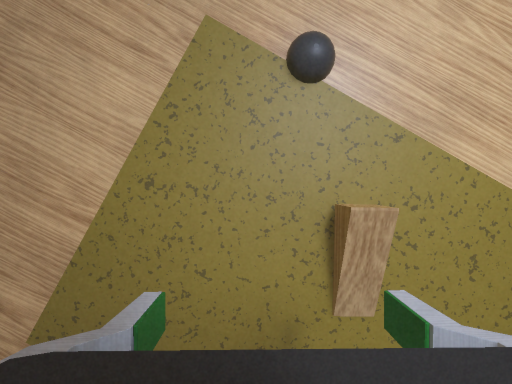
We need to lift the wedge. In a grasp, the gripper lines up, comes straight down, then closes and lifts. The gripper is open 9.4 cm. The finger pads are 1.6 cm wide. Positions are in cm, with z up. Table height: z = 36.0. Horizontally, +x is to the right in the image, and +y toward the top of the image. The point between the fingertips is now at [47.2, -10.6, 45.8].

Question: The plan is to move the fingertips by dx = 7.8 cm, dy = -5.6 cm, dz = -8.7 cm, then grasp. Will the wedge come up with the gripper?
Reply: No
